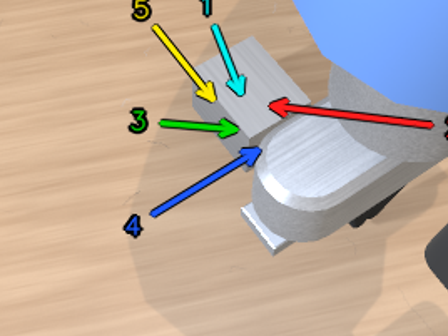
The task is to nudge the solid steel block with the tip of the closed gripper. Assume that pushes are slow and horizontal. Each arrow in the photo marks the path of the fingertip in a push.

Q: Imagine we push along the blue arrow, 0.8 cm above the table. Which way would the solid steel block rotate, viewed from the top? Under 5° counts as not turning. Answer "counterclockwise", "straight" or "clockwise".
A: counterclockwise
